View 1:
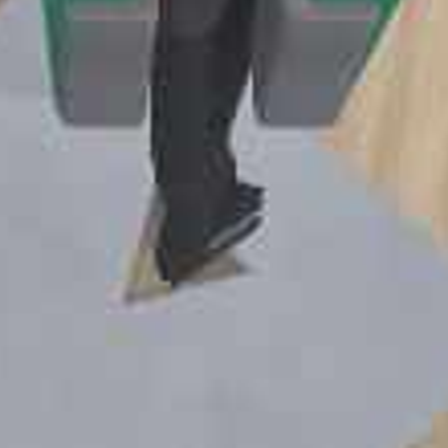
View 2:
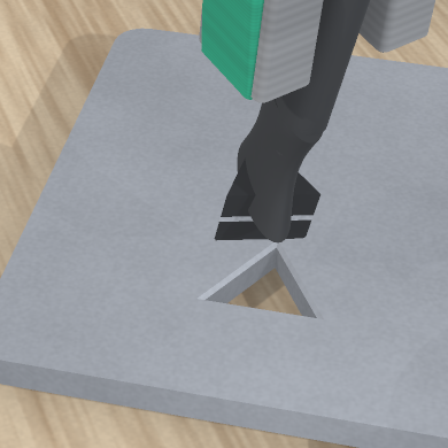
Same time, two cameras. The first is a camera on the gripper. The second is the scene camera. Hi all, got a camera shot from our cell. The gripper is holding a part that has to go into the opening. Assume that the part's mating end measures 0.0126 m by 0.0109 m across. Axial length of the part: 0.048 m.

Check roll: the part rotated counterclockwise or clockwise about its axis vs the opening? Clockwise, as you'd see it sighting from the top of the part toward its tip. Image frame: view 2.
counterclockwise
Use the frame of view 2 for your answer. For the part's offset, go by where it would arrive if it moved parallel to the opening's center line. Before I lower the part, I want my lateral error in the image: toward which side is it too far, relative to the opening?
The left.
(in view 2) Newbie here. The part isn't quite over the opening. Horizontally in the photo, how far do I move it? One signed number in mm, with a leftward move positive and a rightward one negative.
-2.2 mm
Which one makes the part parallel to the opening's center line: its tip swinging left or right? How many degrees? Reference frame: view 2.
right, 9 deg
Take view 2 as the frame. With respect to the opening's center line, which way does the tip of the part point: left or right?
left
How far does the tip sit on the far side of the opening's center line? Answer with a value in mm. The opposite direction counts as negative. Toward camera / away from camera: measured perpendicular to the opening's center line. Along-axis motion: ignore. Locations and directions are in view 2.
0.1
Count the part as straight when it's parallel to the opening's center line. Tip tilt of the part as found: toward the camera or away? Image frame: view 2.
As found, the tip is tilted 10° away from the camera.
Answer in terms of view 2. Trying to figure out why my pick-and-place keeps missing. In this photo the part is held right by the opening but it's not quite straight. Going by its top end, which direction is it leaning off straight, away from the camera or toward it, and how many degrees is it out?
Toward the camera, 10°
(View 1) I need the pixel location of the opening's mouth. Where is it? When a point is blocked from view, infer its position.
(175,252)
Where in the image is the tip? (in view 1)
(194,239)
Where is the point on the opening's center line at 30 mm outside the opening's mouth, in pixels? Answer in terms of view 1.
(186,178)
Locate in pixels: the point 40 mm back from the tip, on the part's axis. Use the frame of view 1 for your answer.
(205,22)
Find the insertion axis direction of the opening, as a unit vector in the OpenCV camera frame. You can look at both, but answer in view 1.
[0.06, 0.18, 0.98]
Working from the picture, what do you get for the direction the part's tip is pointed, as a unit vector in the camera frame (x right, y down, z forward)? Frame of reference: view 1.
[0.07, 0.41, 0.91]
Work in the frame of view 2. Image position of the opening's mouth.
(266,284)
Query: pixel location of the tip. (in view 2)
(254,219)
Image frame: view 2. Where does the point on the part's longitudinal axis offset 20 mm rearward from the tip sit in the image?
(286,117)
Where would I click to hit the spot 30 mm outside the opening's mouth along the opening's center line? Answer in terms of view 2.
(278,106)
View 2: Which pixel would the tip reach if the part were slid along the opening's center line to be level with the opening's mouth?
(250,283)
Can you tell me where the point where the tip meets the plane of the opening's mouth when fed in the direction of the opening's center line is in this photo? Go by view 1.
(190,263)
